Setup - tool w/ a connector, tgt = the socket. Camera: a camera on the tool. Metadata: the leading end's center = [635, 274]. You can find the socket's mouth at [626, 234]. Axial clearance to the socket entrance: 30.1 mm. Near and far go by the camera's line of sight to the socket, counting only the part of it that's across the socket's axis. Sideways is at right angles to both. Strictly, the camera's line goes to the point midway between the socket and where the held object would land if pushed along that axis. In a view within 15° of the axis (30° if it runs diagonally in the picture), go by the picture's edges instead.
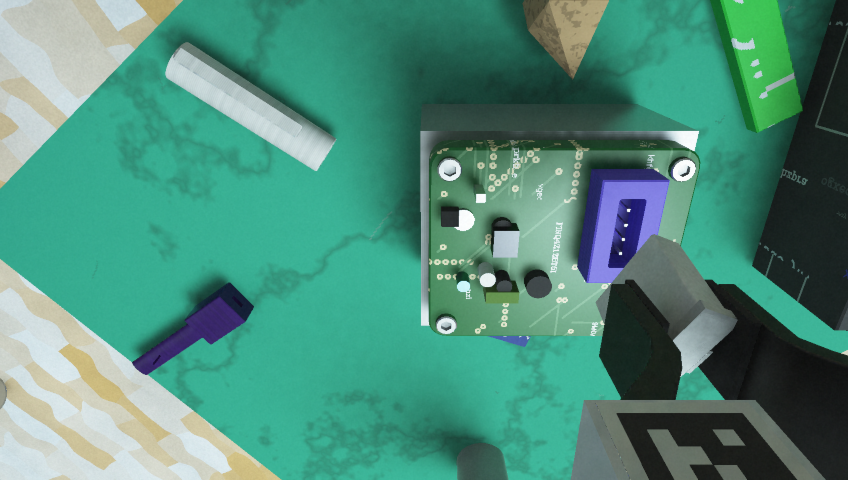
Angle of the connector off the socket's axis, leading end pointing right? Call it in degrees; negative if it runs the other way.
+7
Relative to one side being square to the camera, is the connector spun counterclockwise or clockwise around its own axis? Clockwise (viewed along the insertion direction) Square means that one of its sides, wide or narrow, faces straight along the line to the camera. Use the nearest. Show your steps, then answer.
Across its leading end, its midline runs from [607, 306] to [666, 237]
Square to the camera, that would run from [589, 293] to [683, 253]
So it's rolled about 34° counterclockwise
=> Counterclockwise
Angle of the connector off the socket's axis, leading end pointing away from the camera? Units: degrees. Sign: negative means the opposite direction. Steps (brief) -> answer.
Leading end at [635, 274]
10 mm back along its center line: [653, 307]
If it were straight, that would be at [655, 300]
The difference has a component of 5.6 px farther from the camera
At about 4.39 px/mm, that's 5.6 / 4.39 = 1.3 mm
Its back end leans asin(1.3 / 10) = 7° that way, so its leading end points closer to the camera
=> -7
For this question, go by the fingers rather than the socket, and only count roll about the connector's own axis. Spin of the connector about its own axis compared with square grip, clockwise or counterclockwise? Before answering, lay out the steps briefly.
Across its leading end, its midline runs from [607, 306] to [666, 237]
Square in the fingers, that would run from [623, 309] to [647, 234]
So it's rolled about 22° clockwise
=> Clockwise
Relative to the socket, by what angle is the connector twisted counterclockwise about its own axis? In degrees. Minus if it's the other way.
-22
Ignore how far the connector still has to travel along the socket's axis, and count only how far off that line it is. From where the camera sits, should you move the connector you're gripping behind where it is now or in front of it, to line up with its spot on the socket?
Behind
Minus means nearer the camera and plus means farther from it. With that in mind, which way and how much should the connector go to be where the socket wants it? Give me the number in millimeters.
+10.3 mm
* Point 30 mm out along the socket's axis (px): [679, 293]
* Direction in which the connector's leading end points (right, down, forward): [0.01, -0.58, 0.82]
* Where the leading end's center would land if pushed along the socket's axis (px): [590, 218]
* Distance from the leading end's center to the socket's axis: 11.2 mm
